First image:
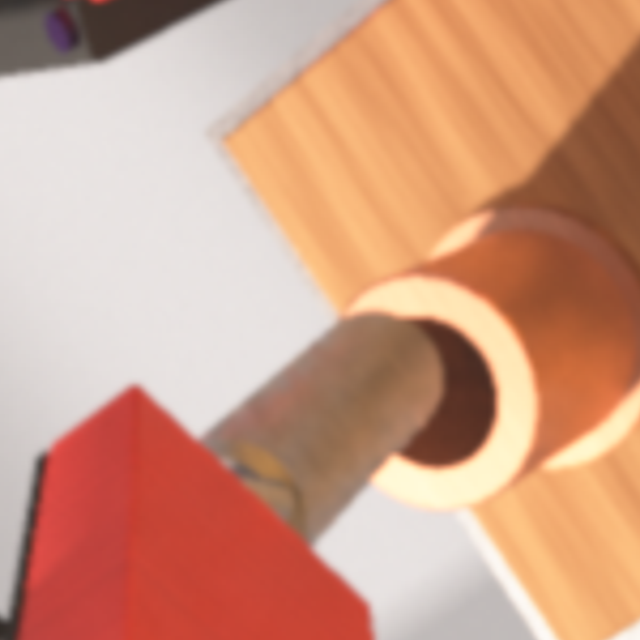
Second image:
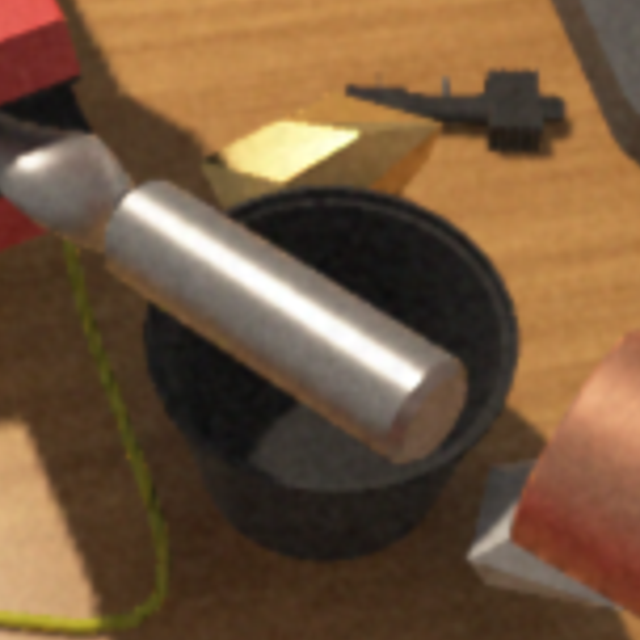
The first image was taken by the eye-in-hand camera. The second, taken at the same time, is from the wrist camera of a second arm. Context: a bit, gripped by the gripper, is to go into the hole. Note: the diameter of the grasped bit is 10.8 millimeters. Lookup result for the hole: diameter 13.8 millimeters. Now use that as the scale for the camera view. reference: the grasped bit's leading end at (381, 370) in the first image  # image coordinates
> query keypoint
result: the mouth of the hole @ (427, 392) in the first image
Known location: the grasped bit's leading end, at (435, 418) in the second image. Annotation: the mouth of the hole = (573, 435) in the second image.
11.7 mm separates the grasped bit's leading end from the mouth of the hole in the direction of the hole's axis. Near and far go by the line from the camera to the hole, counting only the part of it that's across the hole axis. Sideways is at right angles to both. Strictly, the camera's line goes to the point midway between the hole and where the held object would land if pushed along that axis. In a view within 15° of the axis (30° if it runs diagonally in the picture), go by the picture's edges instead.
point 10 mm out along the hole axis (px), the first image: (375, 420)
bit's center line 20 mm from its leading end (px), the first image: (309, 440)
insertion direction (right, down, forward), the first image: [0.51, -0.09, 0.86]
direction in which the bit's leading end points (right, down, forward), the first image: [0.33, -0.11, 0.94]
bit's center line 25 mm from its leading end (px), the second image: (237, 290)
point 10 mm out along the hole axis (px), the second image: (474, 379)
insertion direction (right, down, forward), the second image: [0.82, 0.52, -0.26]
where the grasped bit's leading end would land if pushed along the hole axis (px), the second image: (547, 483)
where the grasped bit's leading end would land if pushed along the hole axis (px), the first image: (442, 340)

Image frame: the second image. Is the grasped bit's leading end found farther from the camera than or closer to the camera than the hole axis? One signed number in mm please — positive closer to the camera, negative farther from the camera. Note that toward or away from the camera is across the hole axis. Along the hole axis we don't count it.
-2

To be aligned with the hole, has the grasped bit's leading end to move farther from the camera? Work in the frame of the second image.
no

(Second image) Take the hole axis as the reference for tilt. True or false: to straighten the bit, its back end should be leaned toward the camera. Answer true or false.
true
